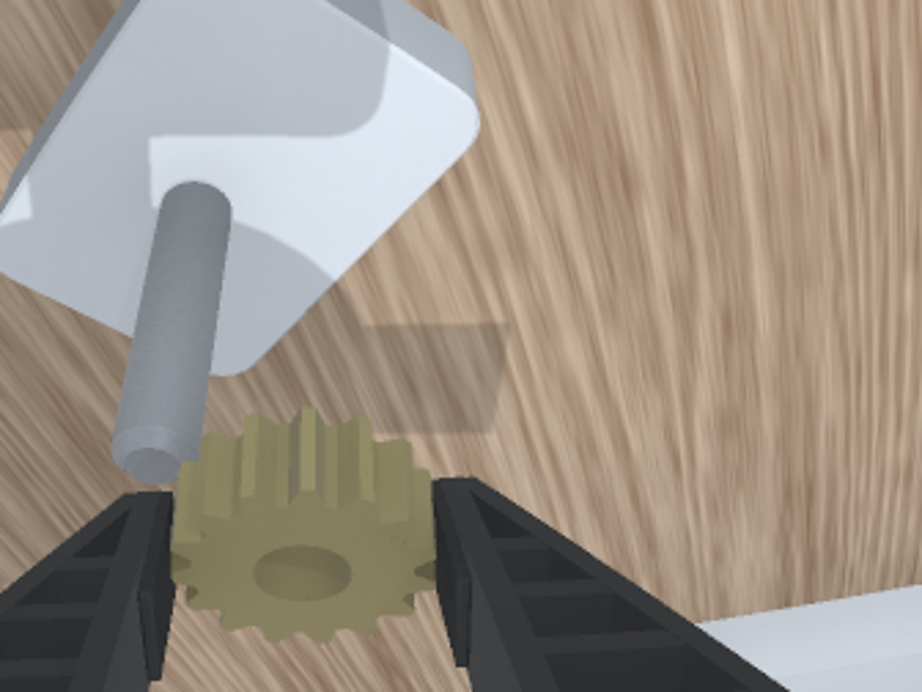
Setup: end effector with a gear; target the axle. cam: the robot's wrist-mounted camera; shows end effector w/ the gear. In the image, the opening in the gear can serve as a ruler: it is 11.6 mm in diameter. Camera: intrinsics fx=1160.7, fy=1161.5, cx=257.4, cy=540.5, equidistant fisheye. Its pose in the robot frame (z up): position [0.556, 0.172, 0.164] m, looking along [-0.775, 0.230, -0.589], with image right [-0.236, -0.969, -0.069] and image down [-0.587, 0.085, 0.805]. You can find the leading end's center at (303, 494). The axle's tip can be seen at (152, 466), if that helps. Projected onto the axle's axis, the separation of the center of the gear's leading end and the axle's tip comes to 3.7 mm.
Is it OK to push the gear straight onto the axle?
No. Move the gear 19 mm left and 2 mm farther from the camera. Then push it straight on.
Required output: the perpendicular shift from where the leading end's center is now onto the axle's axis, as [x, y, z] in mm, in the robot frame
[3.7, 18.7, 0.0]
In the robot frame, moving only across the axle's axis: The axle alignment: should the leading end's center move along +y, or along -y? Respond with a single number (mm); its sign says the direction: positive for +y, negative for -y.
+19
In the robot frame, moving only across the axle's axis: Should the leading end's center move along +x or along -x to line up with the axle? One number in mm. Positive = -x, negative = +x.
-4
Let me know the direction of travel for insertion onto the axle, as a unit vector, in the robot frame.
[0.00, 0.00, -1.00]
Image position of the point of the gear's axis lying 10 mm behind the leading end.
(302, 561)
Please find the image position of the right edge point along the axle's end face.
(181, 469)
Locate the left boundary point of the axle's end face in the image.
(124, 463)
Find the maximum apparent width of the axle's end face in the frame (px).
57
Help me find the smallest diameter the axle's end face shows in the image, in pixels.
36
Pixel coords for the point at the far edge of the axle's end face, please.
(152, 484)
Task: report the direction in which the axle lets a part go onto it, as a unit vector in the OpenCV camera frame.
[0.07, -0.81, 0.59]
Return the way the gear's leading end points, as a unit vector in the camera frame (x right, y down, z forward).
[0.04, -0.81, 0.59]
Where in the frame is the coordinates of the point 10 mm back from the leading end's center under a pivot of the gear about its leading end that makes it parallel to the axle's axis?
(299, 561)
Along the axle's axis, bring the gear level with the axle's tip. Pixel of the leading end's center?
(305, 470)
